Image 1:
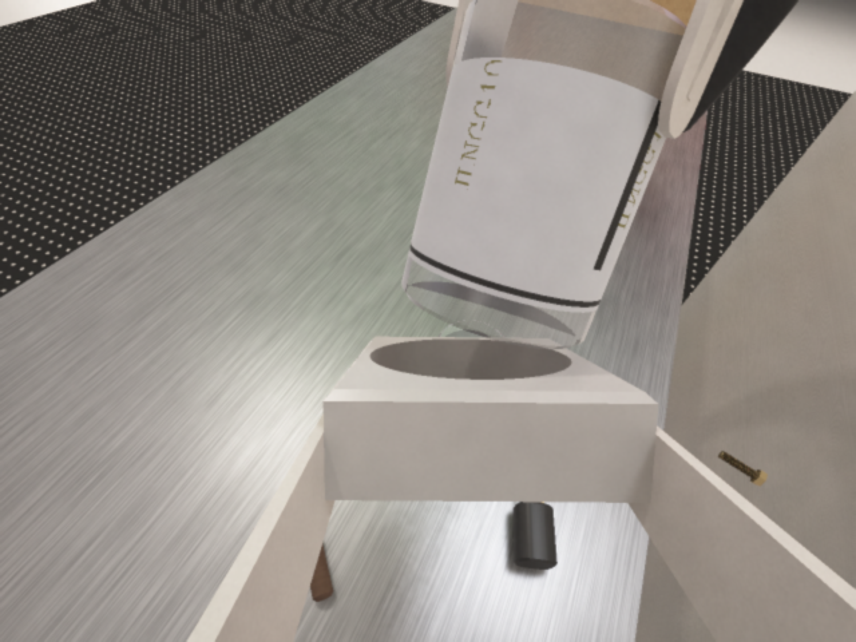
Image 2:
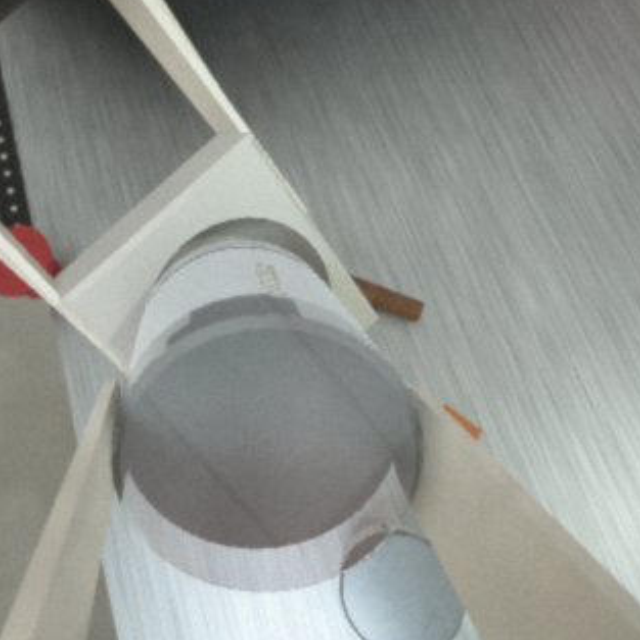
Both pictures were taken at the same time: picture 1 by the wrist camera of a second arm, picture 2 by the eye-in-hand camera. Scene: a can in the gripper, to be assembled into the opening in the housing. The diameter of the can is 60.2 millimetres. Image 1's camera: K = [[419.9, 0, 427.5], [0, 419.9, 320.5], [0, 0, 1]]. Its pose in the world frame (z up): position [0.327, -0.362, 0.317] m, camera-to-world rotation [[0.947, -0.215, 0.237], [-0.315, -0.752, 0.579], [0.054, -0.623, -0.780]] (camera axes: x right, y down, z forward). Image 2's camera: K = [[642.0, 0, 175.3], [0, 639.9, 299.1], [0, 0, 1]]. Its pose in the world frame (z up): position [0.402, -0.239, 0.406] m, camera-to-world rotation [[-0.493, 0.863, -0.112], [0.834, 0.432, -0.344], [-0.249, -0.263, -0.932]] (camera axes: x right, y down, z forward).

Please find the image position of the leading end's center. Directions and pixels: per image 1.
(490, 310)

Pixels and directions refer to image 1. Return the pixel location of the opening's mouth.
(468, 354)

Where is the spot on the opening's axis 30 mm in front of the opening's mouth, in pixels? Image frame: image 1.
(470, 265)

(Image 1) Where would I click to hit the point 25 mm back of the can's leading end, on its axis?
(514, 234)

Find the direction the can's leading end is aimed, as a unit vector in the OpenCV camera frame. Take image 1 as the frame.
[-0.25, 0.92, 0.32]

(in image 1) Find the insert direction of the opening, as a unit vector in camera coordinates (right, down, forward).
[-0.01, 0.99, 0.12]

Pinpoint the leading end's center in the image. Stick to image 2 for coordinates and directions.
(238, 333)

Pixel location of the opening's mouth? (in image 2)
(243, 316)

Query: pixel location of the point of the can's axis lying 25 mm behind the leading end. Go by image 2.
(244, 363)

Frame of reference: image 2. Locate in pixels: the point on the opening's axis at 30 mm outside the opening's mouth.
(282, 346)

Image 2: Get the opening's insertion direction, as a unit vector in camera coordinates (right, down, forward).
[-0.29, -0.27, 0.92]

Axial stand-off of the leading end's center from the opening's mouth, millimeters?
15.7 mm

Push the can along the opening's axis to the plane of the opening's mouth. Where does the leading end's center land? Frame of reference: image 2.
(220, 318)

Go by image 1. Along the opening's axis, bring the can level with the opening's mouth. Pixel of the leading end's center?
(489, 357)

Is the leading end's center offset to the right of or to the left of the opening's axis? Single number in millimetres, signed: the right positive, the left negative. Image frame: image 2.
-8.1

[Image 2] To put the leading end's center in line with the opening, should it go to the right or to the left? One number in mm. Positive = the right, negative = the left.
8.1

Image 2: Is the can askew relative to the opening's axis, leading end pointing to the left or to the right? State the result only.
Right

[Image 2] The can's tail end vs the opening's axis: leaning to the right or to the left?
Left

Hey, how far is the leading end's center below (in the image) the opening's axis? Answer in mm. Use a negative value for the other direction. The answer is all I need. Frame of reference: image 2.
0.0

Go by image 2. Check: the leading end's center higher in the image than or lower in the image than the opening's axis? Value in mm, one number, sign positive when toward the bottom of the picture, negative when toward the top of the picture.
0.0
